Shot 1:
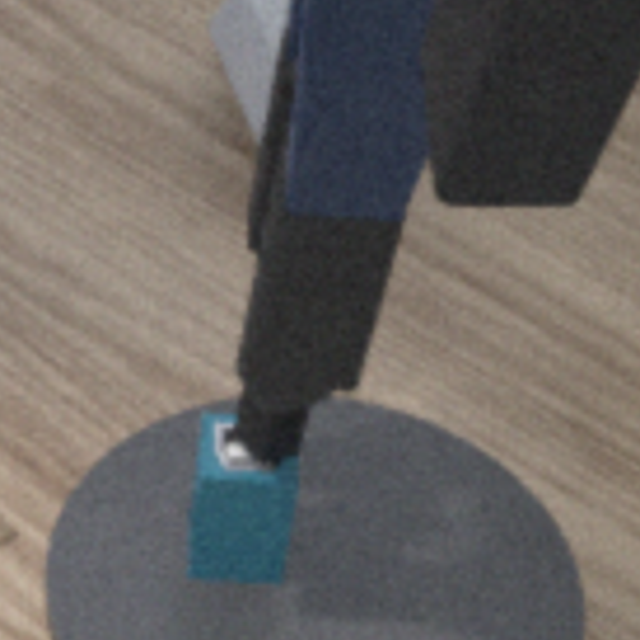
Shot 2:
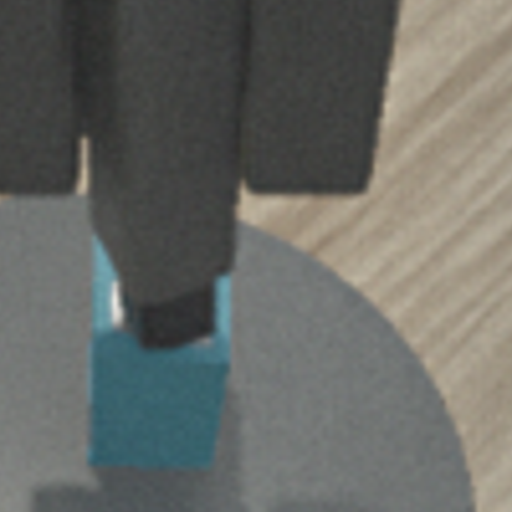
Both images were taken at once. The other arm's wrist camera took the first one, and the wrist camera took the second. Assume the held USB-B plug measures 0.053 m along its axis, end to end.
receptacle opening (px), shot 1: (250, 447)
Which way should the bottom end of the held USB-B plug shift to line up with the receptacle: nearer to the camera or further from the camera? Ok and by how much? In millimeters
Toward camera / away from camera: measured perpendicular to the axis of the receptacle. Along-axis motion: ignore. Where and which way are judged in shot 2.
further, 2.5 mm
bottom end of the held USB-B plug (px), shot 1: (269, 442)
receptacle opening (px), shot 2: (162, 298)
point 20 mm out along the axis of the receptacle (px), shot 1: (267, 338)
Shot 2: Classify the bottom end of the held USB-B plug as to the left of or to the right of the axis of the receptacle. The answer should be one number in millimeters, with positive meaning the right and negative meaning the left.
0.3
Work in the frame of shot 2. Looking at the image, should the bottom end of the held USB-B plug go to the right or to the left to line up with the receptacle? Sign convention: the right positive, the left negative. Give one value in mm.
-0.3
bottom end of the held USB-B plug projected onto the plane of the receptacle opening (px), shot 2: (163, 321)
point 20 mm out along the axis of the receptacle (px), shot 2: (176, 164)
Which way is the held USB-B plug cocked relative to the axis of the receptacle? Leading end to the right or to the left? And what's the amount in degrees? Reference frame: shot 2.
right, 3.9°
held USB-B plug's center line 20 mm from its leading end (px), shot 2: (162, 188)
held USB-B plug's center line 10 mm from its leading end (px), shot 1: (280, 393)
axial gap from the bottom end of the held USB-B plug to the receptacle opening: 1.1 mm
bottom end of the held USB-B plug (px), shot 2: (164, 315)
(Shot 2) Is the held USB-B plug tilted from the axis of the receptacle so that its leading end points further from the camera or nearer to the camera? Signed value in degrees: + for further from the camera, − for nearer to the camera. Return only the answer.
2.5
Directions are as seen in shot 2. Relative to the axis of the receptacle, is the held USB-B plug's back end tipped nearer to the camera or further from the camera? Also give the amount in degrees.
nearer, 2.5°
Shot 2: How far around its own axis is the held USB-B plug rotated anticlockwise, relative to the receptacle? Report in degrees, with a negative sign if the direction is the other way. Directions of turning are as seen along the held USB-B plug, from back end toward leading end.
24.6
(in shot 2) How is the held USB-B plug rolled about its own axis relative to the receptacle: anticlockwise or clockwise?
anticlockwise
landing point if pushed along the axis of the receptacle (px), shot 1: (268, 448)
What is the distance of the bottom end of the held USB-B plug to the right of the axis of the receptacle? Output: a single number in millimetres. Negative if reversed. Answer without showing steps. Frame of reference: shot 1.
2.5
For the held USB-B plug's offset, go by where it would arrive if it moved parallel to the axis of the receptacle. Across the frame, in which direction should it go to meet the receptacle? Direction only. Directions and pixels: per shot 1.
left
